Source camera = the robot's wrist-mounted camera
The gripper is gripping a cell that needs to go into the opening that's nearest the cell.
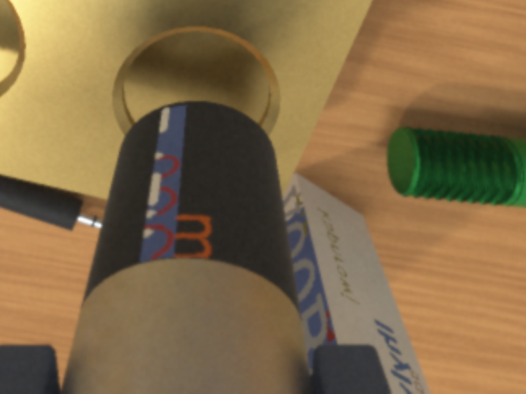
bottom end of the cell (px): (197, 164)
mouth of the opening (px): (196, 103)
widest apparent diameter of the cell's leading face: 157 px
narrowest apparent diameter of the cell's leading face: 121 px
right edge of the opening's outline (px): (271, 104)
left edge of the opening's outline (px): (121, 101)
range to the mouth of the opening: 12.0 cm
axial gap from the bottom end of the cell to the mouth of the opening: 14 mm
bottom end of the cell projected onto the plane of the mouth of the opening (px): (197, 124)
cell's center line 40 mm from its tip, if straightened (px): (193, 359)
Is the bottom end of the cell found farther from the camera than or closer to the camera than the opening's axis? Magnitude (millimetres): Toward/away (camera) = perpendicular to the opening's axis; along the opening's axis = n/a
farther, 6 mm
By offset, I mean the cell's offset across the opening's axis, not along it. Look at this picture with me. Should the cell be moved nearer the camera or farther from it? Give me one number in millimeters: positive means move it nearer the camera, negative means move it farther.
+6 mm
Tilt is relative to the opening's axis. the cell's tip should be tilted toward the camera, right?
no
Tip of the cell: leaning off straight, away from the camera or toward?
Toward
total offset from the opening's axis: 6 mm
